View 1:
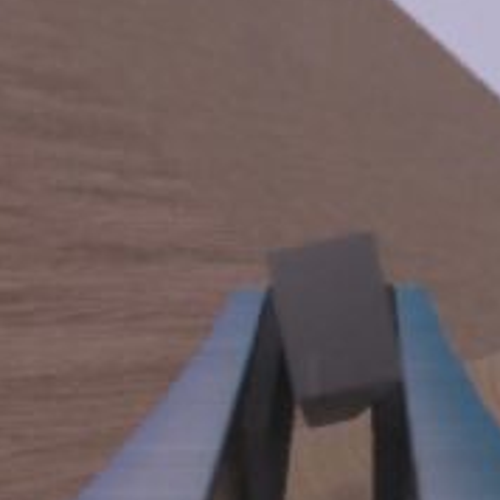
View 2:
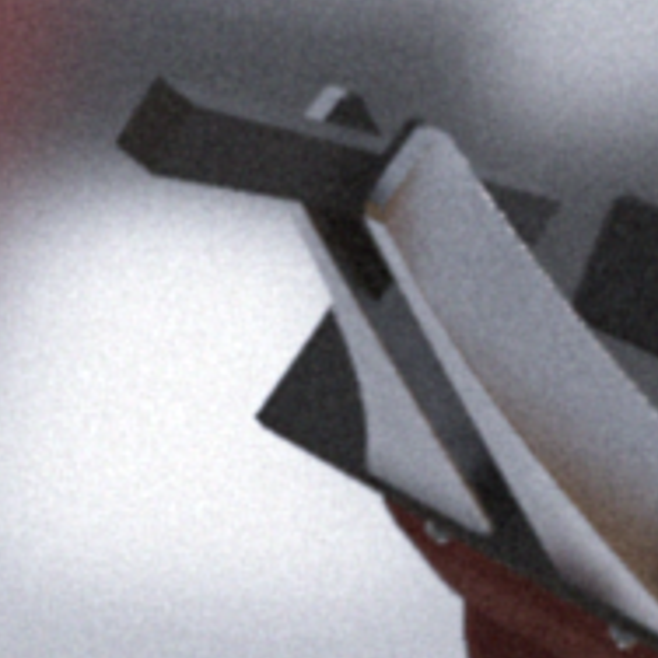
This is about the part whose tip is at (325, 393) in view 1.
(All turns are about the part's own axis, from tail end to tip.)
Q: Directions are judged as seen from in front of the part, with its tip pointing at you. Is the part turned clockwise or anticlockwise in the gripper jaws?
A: clockwise
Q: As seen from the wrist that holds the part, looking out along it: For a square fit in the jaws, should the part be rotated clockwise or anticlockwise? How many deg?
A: 12 degrees clockwise
